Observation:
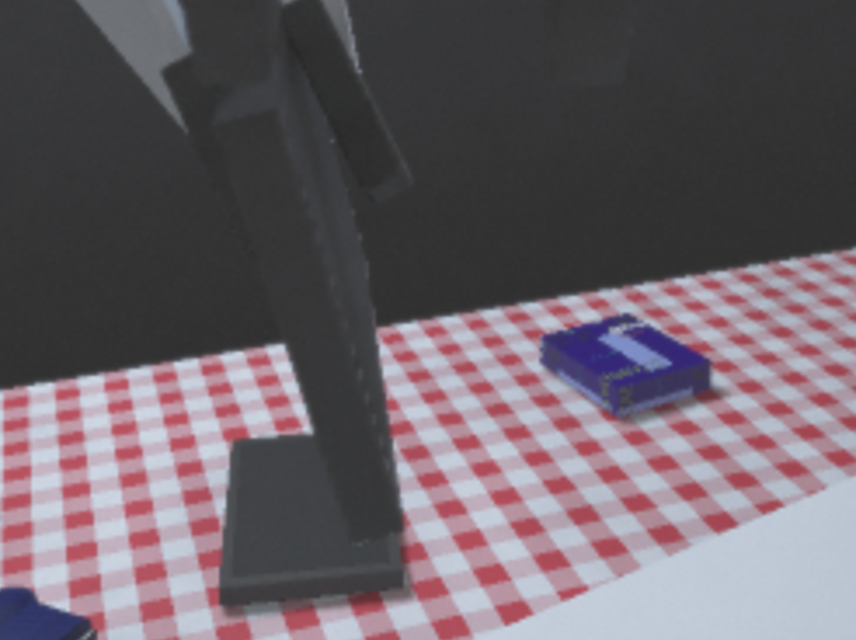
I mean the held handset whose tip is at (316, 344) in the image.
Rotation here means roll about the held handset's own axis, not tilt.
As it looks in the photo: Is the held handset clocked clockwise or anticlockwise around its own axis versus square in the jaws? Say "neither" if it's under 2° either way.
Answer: clockwise
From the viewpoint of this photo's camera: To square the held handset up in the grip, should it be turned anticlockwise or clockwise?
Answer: anticlockwise
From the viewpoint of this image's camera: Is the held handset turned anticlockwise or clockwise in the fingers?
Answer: clockwise
